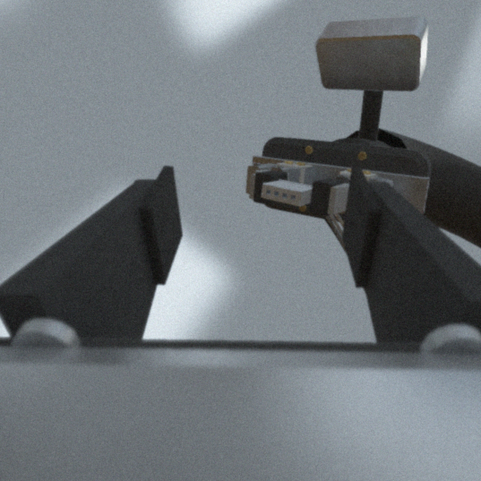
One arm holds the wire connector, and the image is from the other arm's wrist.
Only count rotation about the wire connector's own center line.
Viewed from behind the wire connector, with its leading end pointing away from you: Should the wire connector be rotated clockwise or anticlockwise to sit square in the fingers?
Clockwise
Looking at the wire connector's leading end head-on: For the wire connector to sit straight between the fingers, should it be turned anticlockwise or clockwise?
Anticlockwise
